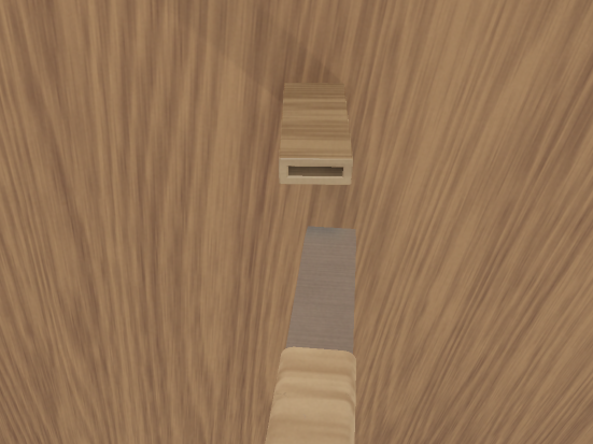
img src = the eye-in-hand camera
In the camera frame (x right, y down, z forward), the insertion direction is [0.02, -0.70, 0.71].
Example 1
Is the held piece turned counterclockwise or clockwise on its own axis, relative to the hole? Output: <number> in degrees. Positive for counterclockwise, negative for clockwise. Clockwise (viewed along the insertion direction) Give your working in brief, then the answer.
Across its tip, its midline runs from (307, 226) to (355, 229)
Matched to the hole, that would run from (307, 226) to (355, 229)
So it's rolled about 0°
=> 0

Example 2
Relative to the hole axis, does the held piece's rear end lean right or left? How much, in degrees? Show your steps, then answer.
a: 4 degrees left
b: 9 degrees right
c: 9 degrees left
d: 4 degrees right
Tip at (331, 228)
50 mm back along its center line: (322, 323)
If it were straight, that would be at (337, 339)
The difference has a component of 14.8 px left
At about 3.9 px/mm, that's 14.8 / 3.9 = 3.8 mm
Its rear end leans asin(3.8 / 50) = 4° that way, so its tip points right
=> a

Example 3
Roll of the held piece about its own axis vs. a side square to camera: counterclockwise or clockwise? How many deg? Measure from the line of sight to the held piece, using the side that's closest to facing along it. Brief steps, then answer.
Across its tip, its midline runs from (307, 226) to (355, 229)
Square to the camera, that would run from (307, 226) to (355, 230)
So it's rolled about 2° counterclockwise
=> 2 degrees counterclockwise

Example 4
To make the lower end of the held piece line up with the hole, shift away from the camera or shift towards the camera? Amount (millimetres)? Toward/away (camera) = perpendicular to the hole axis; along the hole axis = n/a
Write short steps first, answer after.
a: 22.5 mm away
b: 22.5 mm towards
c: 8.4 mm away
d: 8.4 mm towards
Tip at (331, 228), hole at (315, 172)
Gap along the axis ≈ 21.2 mm
Pushed straight in, it lands at (329, 193)
Its miss has a component of 21.6 px away from the camera
Scale that way ≈ 2.58 px/mm
Offset = 21.6 / 2.58 = 8.4 mm
=> d

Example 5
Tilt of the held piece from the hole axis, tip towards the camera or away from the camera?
Away

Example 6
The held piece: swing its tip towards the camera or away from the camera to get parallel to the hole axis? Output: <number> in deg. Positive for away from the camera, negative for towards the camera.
-6
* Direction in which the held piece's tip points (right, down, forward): [0.10, -0.62, 0.78]
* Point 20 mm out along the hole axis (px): (316, 204)
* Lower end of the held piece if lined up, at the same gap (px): (316, 206)
